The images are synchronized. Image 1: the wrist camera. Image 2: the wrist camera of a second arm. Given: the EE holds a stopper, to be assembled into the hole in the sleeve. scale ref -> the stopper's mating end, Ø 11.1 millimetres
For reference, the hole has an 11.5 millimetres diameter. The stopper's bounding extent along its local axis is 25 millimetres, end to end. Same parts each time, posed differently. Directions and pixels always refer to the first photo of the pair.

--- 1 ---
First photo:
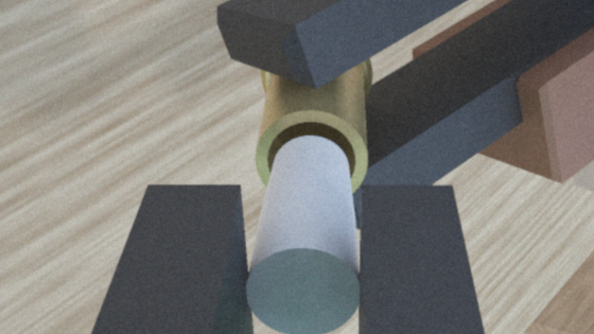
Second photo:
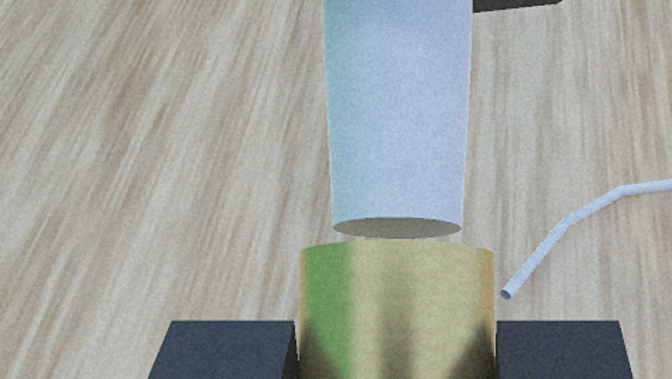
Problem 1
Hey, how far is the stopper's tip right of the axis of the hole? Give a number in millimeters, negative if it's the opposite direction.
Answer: 0
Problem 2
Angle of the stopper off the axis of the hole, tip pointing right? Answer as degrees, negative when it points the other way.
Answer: 0

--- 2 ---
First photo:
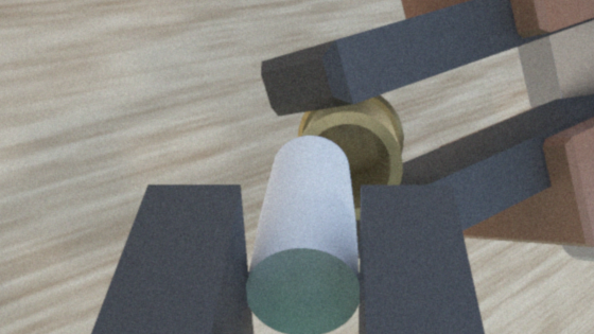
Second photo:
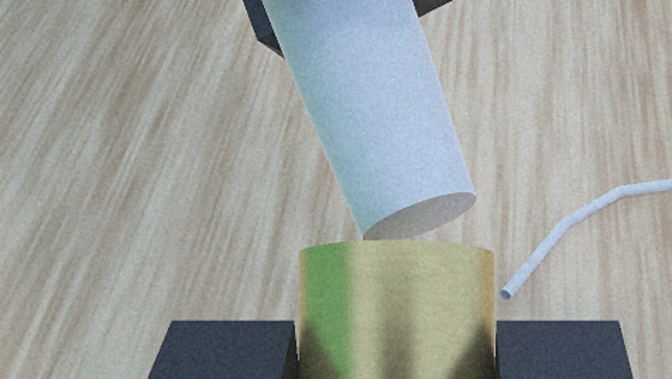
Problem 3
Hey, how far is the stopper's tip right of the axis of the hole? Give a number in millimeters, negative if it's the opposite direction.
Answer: -5
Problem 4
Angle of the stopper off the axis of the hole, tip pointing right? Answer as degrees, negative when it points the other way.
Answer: -1

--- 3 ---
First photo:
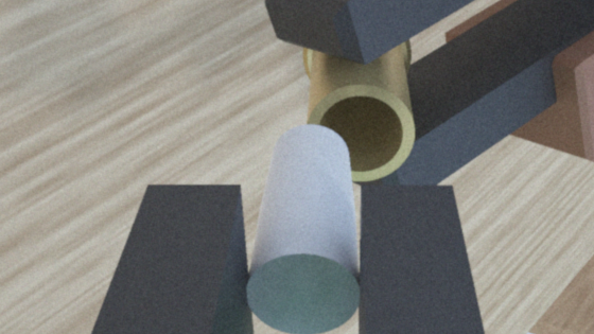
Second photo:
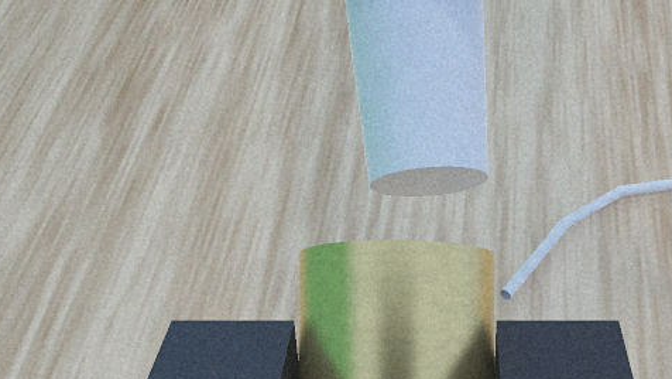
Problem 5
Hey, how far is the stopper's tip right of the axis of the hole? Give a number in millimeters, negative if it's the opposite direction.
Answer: -6
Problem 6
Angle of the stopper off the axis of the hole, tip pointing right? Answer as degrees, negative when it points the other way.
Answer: 0
